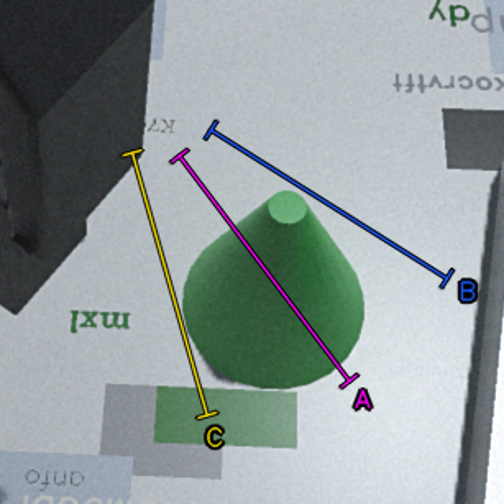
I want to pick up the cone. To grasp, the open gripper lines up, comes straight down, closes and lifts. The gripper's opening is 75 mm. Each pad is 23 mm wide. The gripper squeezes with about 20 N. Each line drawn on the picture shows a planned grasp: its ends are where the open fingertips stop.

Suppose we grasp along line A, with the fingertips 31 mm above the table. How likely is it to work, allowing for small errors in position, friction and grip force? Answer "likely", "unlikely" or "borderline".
likely
